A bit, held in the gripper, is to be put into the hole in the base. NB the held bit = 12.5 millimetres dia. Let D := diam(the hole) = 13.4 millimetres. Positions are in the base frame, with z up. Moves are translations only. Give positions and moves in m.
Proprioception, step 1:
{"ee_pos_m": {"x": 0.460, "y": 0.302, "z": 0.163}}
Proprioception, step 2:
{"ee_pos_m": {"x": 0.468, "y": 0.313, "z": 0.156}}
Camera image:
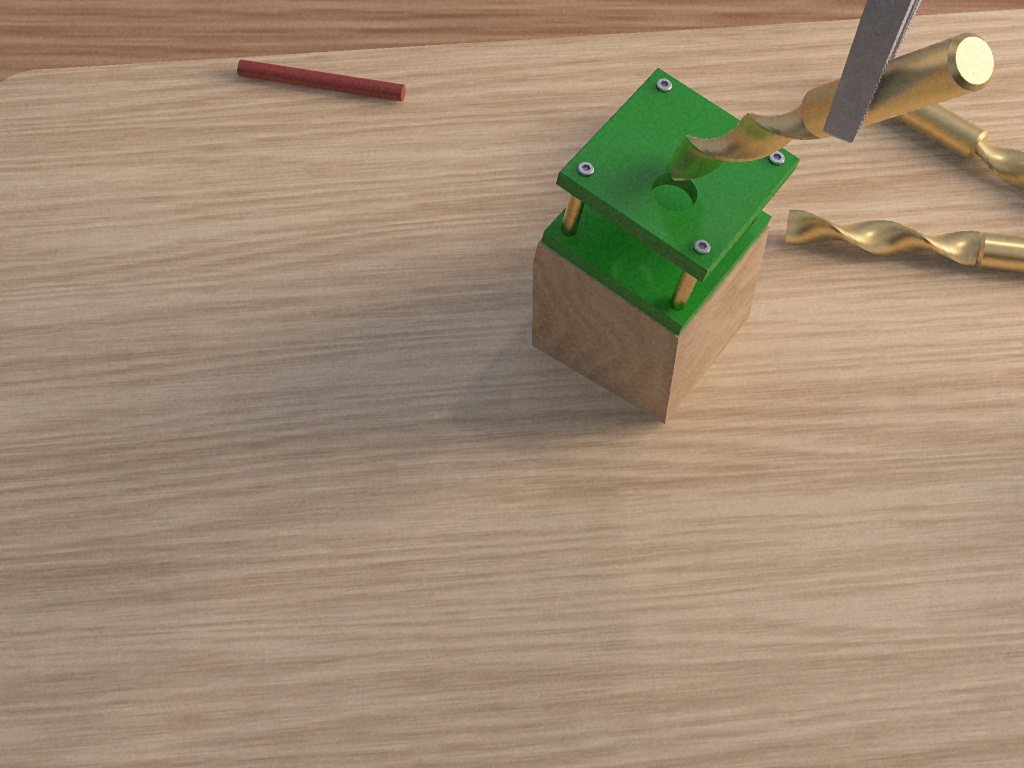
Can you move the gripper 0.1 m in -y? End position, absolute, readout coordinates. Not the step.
{"x": 0.468, "y": 0.213, "z": 0.156}

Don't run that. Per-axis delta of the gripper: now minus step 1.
{"x": 0.008, "y": 0.011, "z": -0.007}
